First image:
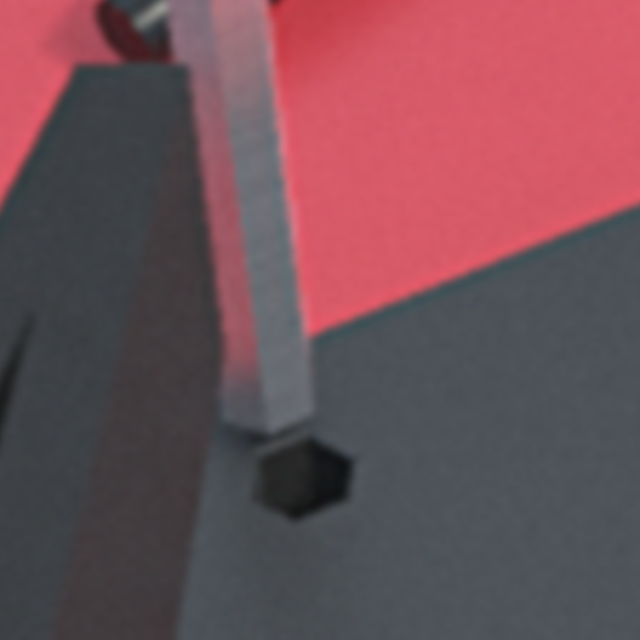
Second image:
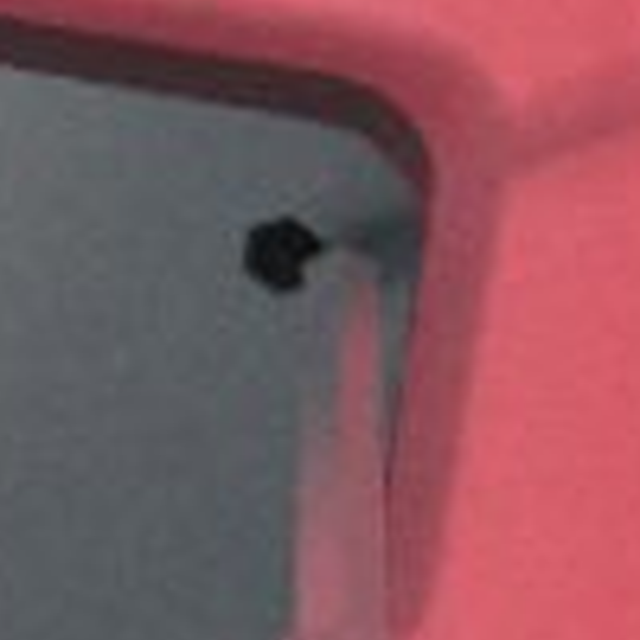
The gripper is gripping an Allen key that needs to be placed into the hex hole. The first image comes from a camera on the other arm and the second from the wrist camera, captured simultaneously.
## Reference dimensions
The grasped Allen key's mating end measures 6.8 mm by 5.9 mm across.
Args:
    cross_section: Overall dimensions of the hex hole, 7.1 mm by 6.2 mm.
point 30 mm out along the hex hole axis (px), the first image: [262, 167]
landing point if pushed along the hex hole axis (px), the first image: [273, 423]
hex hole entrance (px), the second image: [285, 257]
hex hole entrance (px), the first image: [301, 474]
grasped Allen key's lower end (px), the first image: [270, 404]
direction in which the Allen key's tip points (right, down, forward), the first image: [0.02, 0.86, 0.52]
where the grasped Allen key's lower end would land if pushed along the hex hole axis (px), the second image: [344, 267]
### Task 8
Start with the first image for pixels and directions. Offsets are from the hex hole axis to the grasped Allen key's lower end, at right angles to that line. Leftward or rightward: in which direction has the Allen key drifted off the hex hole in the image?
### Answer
Leftward
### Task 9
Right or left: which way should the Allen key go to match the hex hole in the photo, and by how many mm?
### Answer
Right, 1.4 mm
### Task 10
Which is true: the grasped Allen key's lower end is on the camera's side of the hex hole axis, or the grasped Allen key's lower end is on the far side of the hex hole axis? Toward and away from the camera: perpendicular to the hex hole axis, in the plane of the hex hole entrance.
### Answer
far side
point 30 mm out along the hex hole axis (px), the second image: [220, 448]
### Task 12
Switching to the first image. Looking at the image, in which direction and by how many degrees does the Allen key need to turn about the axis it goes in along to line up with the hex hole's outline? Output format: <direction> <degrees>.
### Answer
clockwise 7.0
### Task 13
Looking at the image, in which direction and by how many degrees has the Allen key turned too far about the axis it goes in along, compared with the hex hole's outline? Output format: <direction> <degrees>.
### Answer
counterclockwise 7.0
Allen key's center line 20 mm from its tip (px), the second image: [340, 419]
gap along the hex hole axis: 2.0 mm
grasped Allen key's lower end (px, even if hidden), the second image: [340, 278]
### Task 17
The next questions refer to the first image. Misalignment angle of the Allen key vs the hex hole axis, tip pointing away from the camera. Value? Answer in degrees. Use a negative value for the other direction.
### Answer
-8.7
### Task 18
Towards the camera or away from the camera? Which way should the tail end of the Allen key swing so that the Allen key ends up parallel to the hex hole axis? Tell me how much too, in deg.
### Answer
8.7° towards
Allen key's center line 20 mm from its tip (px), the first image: [239, 169]
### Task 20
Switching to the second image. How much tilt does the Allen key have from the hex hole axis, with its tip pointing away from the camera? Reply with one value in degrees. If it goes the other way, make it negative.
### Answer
-1.3
